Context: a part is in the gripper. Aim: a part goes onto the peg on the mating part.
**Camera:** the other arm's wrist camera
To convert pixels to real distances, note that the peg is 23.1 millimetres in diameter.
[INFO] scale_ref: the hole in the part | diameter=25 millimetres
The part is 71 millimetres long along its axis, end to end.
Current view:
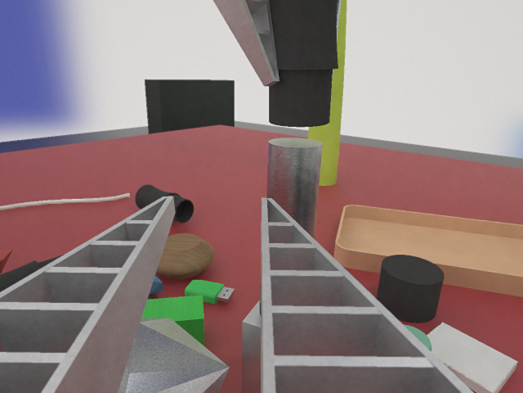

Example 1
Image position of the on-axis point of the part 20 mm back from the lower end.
(300, 75)
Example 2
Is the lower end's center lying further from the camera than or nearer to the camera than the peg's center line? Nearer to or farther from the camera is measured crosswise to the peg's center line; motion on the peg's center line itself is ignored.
further
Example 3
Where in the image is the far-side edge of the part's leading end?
(299, 117)
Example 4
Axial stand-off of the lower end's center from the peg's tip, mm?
7.2 mm
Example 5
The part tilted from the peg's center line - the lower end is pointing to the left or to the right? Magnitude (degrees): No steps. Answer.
2° right
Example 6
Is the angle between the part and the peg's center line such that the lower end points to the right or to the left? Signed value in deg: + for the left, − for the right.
-2
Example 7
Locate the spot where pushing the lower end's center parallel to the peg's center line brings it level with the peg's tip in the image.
(298, 137)
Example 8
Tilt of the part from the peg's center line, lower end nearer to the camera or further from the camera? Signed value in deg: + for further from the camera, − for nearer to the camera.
2
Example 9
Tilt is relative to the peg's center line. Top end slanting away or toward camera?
toward
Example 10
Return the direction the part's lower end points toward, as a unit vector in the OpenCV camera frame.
[0.01, 0.93, 0.36]
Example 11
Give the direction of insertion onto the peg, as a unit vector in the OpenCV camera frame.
[-0.03, 0.95, 0.32]
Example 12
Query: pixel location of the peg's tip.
(295, 142)
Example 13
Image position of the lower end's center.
(298, 121)
